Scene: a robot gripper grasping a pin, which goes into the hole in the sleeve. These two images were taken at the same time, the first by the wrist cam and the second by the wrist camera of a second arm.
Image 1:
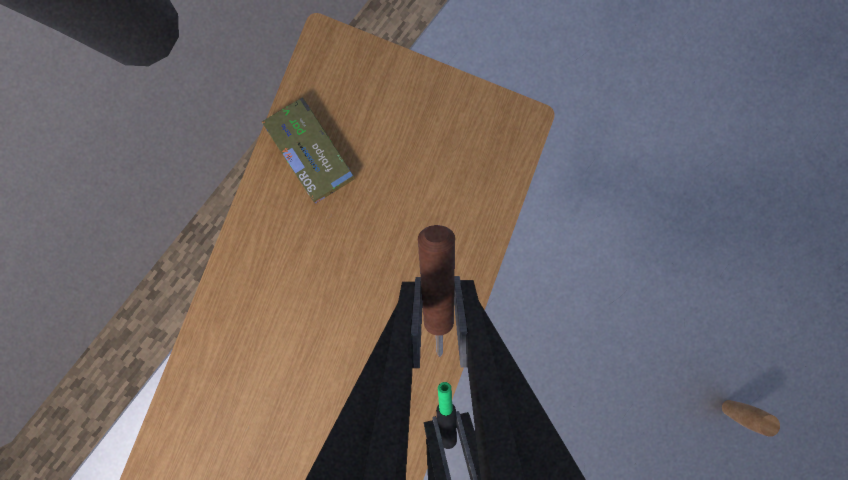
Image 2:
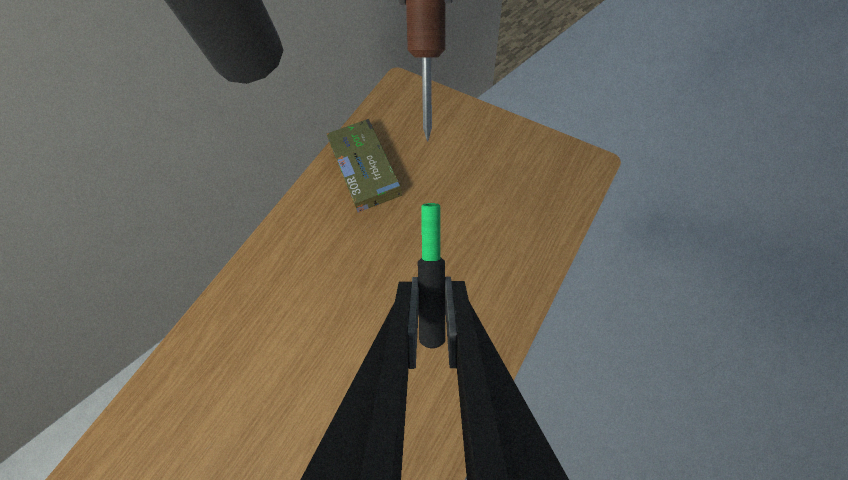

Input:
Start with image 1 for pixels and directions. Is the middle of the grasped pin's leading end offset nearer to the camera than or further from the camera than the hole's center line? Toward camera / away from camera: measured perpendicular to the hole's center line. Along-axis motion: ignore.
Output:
further
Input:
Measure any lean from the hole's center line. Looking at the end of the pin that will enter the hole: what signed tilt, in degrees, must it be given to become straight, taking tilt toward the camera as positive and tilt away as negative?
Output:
7°
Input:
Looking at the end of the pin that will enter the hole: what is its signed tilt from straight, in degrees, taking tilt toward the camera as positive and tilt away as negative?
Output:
-7°
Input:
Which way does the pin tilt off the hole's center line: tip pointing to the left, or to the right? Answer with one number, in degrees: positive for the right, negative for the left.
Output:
-1
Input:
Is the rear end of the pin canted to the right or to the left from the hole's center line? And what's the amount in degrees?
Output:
1° right
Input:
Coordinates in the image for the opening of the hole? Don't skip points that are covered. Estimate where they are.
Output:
(444, 387)
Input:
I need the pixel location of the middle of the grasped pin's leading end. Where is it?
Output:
(439, 357)
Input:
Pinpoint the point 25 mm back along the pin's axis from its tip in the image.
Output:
(438, 324)
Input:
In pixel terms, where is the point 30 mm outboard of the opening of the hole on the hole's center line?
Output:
(441, 345)
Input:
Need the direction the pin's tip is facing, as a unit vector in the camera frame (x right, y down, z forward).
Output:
[0.04, 0.67, 0.74]
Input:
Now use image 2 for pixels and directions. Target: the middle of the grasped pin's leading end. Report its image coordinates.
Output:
(427, 141)
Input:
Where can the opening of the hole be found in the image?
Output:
(430, 204)
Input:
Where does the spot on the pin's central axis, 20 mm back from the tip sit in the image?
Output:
(426, 73)
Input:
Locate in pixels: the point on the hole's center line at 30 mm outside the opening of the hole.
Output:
(429, 106)
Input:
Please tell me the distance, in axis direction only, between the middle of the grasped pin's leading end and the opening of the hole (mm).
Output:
20
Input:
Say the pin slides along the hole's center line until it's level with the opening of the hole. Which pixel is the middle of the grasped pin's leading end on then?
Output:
(428, 203)
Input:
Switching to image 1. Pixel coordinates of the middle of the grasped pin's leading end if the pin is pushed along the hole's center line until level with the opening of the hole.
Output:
(441, 383)
